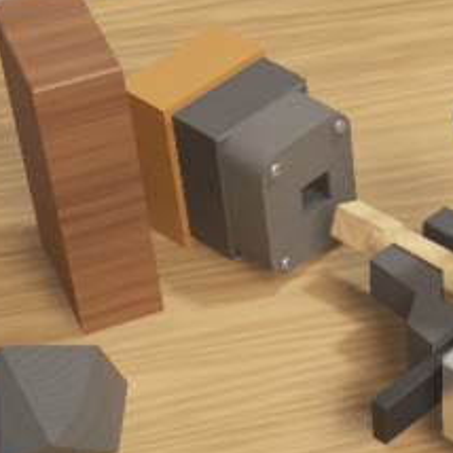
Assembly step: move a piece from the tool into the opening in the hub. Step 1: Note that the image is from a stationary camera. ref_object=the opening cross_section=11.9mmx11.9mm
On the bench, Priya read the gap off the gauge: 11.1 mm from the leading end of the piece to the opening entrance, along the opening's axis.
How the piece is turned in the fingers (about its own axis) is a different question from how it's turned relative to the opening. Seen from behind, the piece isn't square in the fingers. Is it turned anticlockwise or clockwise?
clockwise
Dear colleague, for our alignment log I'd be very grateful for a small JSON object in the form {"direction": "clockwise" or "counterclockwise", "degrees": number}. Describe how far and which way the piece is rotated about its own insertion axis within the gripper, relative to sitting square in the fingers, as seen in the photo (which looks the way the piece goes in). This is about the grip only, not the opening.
{"direction": "clockwise", "degrees": 21.6}
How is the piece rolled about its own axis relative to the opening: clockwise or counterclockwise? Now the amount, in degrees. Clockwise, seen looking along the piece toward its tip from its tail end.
clockwise, 24.3°
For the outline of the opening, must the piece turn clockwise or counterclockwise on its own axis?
counterclockwise
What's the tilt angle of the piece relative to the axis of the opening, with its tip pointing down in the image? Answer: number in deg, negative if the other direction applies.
1.6
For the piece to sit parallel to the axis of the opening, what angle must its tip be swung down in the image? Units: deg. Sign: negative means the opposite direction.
-1.6
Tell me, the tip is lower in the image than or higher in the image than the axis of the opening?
lower
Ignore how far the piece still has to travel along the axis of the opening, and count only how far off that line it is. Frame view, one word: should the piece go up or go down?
up
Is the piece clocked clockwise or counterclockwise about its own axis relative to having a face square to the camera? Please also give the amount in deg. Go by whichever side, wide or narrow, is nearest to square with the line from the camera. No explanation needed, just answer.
counterclockwise, 25.6°
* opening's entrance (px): (316, 194)
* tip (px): (343, 217)
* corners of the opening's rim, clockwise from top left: (302, 189), (328, 171), (330, 199), (305, 218)
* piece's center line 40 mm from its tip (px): (439, 267)
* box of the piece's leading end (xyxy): [330, 200, 356, 233]
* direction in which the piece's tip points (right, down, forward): [-0.79, -0.41, 0.46]
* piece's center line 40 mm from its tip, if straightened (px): (436, 269)
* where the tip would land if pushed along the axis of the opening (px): (318, 202)
